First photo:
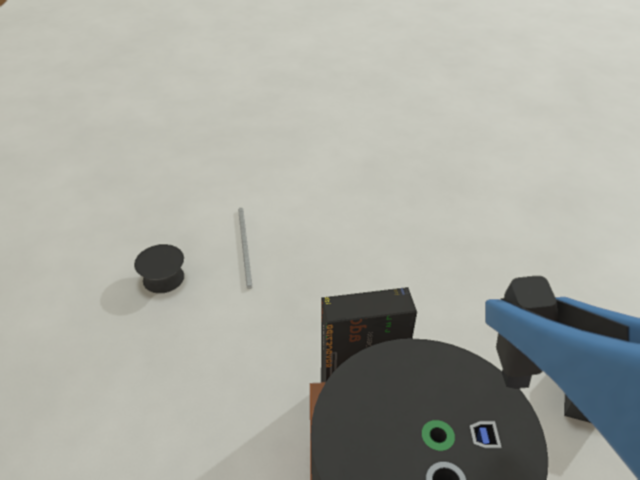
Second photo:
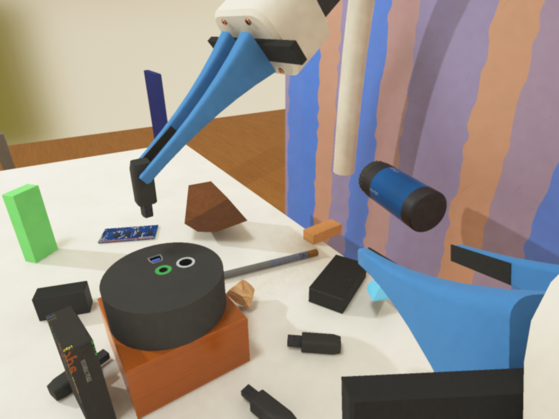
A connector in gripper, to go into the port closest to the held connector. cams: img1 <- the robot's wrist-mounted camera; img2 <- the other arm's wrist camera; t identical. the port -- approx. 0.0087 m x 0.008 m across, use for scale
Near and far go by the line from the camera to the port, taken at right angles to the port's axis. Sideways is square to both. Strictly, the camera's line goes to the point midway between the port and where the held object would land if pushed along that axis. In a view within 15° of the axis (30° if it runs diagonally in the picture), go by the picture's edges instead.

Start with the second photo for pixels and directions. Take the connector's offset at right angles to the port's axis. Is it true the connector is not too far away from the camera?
No
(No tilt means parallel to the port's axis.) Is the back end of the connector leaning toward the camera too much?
Yes
